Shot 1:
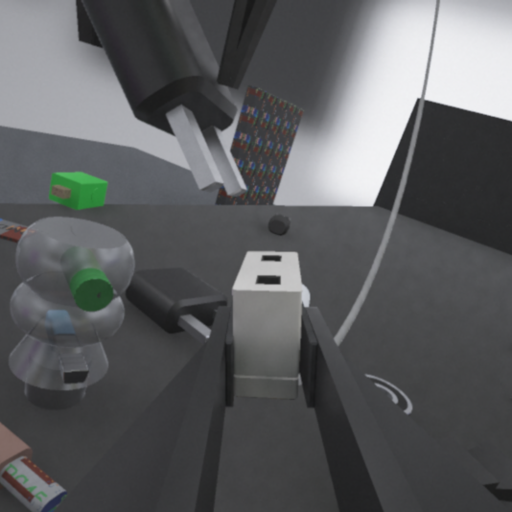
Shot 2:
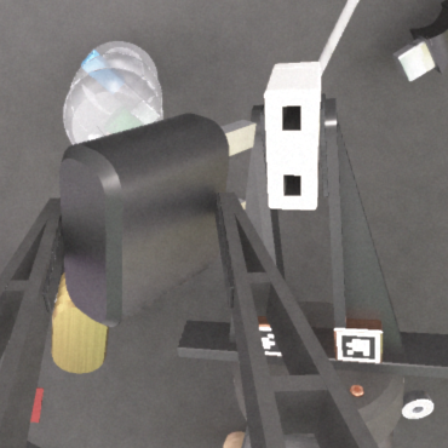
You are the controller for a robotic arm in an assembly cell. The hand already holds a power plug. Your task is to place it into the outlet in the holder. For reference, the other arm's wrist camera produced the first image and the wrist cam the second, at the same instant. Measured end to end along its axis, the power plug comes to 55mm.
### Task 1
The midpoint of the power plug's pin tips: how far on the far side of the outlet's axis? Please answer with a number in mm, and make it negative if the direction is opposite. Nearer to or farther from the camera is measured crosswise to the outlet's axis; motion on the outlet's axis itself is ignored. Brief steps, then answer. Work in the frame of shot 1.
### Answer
Shot 1: tip at (227, 191), outlet at (270, 267)
Shot 2: tip at (244, 171), outlet at (291, 153)
Let g be the gap along the axis, d the offset away from shot 1's camera, and s the offset to the right in shot 1
s ≈ -10.7 mm
In shot 1 it looks 18.7 mm out along the axis: 0.97 g + 0.24 d + 0.01 s = 18.7
In shot 2 it looks 6.5 mm out along the axis: 0.45 g - 0.87 d - 0.21 s = 6.5
Solving: g = 18.3 mm, d = 4.6 mm
Final answer: +4.6

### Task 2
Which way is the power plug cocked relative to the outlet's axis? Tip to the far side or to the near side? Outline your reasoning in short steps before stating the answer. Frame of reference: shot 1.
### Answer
If it were straight, the power plug would be seen about 86° from end-on
It's seen about 100° from end-on
Its tail end leans 100 - 86 = 14° to the far side, so its tip points to the near side
Final answer: Near side

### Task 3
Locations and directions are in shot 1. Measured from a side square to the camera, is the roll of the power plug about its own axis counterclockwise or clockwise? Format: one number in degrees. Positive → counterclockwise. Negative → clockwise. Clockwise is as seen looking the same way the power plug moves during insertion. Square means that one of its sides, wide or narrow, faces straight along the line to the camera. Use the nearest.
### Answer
-13

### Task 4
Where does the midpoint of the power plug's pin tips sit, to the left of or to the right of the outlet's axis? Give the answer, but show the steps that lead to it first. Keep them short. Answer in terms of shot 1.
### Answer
Tip at (227, 191), outlet at (270, 267)
Gap along the axis ≈ 18.3 mm
Pushed straight in, it lands at (227, 263)
Its miss has a component of 42.3 px left
Scale that way ≈ 3.94 px/mm
Offset = 42.3 / 3.94 = 10.7 mm
Final answer: Left

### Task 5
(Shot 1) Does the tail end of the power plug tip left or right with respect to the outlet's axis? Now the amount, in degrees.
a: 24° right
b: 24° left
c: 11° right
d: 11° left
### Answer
b

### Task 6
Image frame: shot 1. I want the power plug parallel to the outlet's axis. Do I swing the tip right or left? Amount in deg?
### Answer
24° left

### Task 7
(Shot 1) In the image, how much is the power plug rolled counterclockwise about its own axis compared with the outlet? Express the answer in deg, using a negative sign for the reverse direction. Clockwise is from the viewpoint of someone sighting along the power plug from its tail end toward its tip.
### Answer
-7

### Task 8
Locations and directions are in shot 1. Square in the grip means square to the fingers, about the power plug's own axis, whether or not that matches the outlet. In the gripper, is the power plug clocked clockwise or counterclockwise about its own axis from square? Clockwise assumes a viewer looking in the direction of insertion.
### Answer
Clockwise
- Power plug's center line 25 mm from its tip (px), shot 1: (184, 97)
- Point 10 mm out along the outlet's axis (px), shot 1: (270, 227)
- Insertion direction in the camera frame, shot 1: [0.00, 0.96, 0.29]
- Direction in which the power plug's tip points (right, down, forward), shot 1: [0.41, 0.91, 0.05]
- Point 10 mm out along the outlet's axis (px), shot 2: (289, 169)
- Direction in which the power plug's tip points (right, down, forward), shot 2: [0.68, -0.31, 0.67]
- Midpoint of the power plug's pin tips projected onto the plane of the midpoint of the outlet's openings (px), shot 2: (253, 142)
